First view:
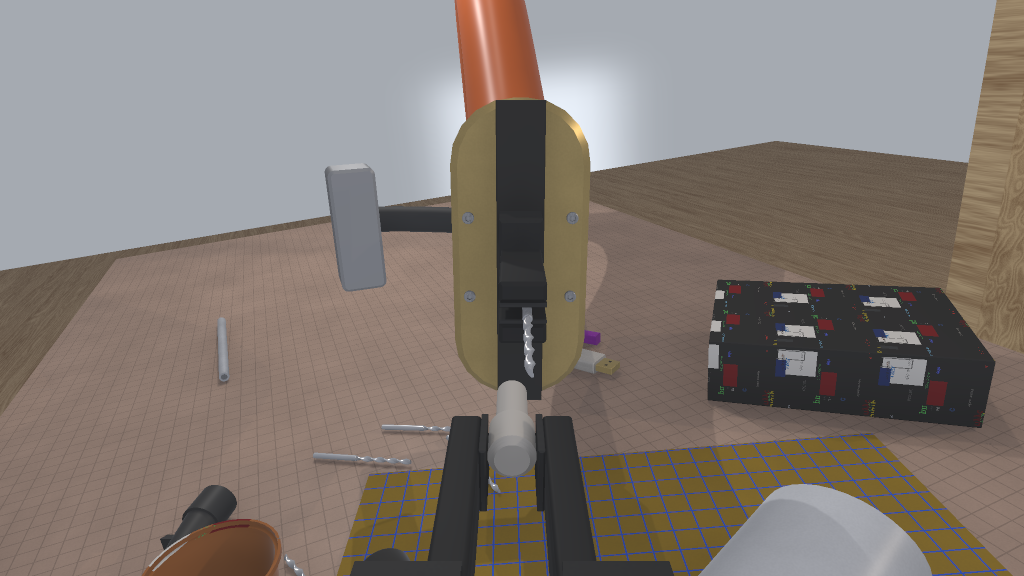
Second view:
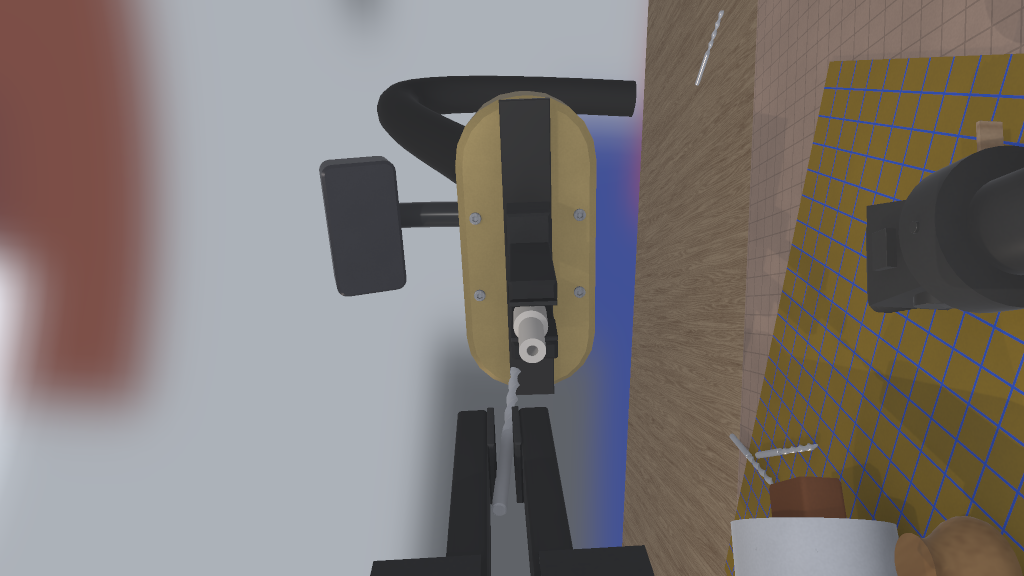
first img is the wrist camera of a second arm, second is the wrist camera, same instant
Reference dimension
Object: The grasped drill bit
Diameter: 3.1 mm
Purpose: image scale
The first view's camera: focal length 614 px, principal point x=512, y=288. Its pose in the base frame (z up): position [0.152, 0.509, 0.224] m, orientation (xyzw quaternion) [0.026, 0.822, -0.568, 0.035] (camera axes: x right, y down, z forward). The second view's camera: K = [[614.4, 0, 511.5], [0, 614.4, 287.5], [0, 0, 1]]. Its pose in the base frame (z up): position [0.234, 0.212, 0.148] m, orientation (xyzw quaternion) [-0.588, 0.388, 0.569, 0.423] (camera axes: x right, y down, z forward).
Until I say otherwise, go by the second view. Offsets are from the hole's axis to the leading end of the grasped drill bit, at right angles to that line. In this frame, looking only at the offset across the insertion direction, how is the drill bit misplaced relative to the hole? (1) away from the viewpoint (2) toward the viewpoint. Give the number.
1
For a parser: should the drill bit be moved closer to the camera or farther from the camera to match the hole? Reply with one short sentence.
It should be moved closer to the camera.
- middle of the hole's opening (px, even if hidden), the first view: x=511, y=393
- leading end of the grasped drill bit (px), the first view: x=530, y=373
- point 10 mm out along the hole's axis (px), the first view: x=511, y=375
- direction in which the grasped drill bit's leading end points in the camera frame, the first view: [0.00, 0.39, -0.92]
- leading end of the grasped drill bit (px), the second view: x=515, y=369
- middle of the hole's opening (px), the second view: x=532, y=350
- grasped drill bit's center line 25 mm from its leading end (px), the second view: x=510, y=417
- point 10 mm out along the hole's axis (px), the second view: x=533, y=367
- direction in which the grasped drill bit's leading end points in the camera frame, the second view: [0.06, -0.34, 0.94]
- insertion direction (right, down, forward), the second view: [0.00, -0.34, 0.94]
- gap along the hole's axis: 1.9 mm
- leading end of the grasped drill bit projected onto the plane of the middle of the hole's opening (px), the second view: x=515, y=366
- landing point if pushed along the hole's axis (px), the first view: x=530, y=376
